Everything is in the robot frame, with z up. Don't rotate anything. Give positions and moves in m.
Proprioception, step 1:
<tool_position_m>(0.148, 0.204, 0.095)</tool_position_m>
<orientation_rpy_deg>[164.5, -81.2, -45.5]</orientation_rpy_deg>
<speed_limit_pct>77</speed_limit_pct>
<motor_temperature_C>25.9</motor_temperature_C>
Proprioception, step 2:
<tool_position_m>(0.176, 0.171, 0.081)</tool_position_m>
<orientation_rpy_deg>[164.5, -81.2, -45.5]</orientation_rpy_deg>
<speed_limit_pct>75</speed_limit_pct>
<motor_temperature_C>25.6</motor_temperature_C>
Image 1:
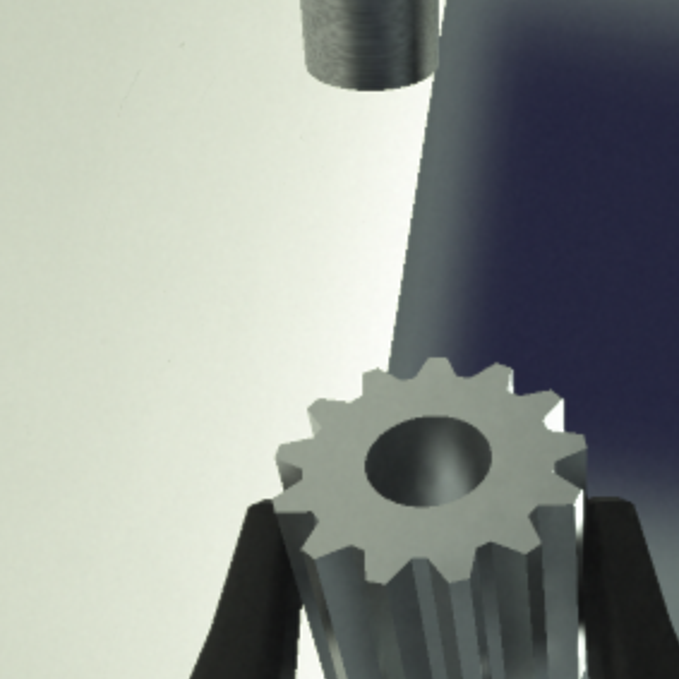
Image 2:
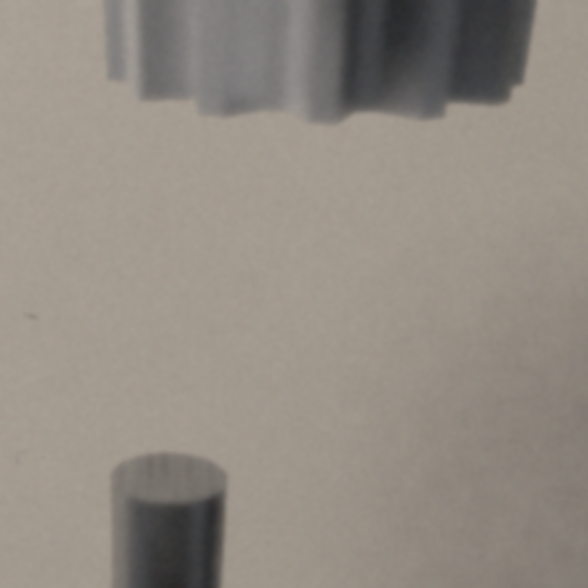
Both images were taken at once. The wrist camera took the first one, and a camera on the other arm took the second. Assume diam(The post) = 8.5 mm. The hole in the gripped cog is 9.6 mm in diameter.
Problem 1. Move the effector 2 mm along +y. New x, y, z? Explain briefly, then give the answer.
Now at (0.176, 0.171, 0.081)
Move by (0.000, 0.002, 0.000)
x: 0.176 + 0.000 = 0.176
y: 0.171 + 0.002 = 0.173
z: 0.081 + 0.000 = 0.081
So: (0.176, 0.173, 0.081)

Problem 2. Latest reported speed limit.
75%
